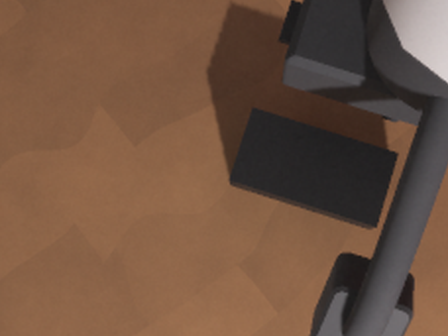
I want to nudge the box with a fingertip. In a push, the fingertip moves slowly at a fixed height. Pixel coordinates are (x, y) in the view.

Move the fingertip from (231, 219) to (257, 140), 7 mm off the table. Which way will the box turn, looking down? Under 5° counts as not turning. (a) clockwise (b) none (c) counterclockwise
a
